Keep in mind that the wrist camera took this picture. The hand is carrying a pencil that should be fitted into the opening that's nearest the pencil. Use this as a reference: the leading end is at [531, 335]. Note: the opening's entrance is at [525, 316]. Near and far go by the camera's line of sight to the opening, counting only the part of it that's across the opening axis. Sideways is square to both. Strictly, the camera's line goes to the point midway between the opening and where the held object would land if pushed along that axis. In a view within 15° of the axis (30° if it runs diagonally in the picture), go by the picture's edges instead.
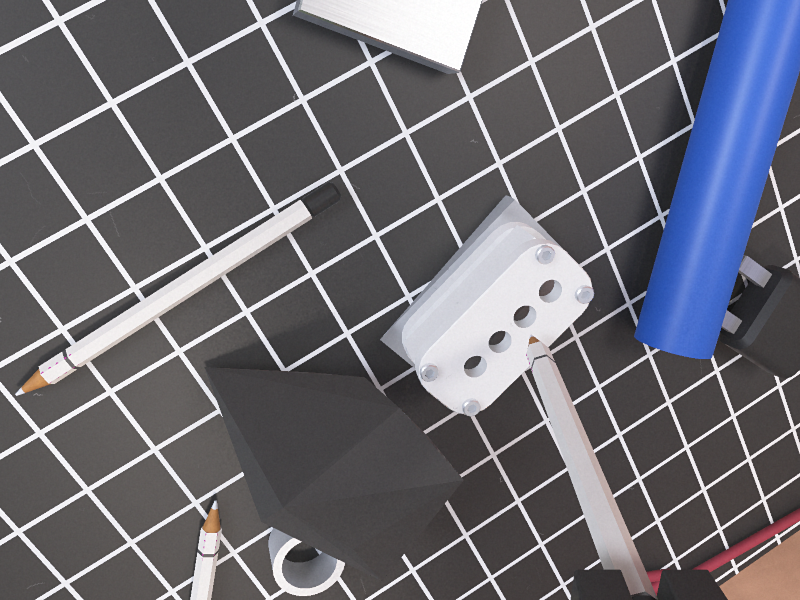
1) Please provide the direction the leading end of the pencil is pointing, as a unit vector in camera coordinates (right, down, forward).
[-0.01, -0.41, 0.91]
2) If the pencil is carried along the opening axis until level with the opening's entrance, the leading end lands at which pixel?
[523, 327]
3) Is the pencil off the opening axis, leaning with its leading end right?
yes
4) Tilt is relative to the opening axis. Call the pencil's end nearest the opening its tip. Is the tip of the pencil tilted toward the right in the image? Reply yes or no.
yes
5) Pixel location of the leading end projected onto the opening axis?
[532, 324]
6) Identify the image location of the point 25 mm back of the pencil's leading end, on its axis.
[546, 374]
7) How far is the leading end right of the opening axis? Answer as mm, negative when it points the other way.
-3
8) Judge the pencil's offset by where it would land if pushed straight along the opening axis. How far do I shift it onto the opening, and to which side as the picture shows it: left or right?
3 mm to the right
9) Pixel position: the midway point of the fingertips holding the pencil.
[637, 593]
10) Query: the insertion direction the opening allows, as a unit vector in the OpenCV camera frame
[-0.19, -0.35, 0.92]
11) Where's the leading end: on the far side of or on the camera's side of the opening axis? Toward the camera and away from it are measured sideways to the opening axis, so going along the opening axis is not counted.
far side
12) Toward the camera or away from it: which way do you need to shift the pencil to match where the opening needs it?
Toward
